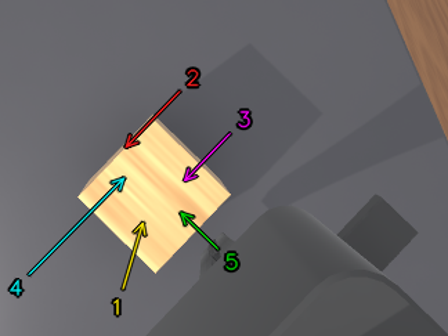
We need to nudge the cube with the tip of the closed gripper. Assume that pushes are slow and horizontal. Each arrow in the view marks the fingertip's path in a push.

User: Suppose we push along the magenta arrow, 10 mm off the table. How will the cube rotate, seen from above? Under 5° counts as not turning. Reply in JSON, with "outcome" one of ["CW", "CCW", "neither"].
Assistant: {"outcome": "CW"}
